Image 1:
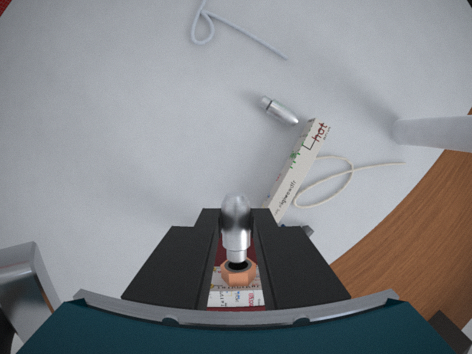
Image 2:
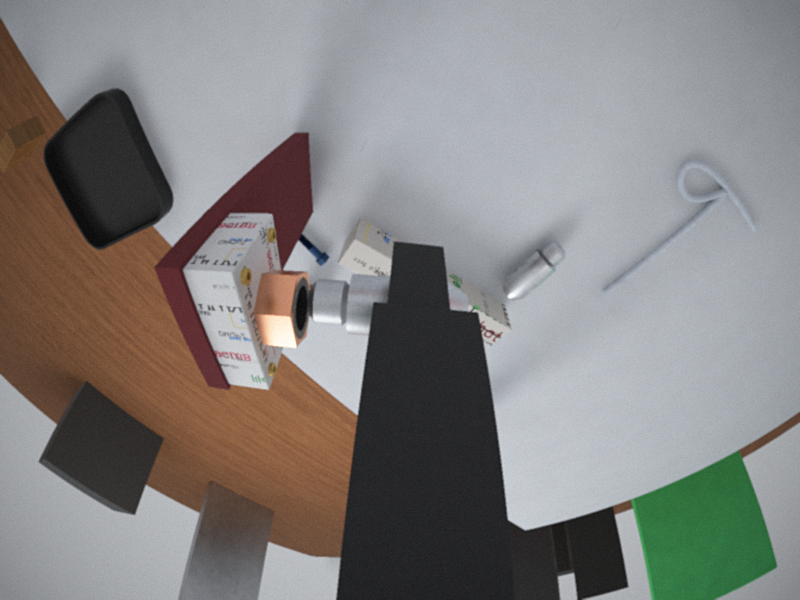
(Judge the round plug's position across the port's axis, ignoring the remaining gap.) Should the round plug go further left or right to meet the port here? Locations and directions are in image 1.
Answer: right
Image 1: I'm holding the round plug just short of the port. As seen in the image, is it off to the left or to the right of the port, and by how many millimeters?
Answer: To the left, 0.8 mm
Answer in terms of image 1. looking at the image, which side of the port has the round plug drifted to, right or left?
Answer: left
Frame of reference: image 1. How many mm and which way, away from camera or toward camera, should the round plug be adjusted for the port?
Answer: 3.5 mm toward the camera.
